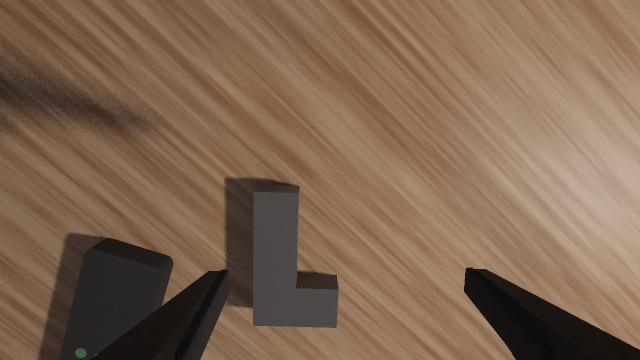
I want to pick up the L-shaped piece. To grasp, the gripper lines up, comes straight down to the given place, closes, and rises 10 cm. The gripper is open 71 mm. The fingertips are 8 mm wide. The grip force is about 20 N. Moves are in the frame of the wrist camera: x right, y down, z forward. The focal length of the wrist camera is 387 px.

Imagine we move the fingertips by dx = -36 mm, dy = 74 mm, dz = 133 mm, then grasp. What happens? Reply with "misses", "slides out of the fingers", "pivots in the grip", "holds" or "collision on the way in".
misses

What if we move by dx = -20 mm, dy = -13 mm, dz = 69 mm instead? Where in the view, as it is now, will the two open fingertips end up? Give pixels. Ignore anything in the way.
[221, 216] and [369, 215]

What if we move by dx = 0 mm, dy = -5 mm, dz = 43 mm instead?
[253, 242] and [425, 241]
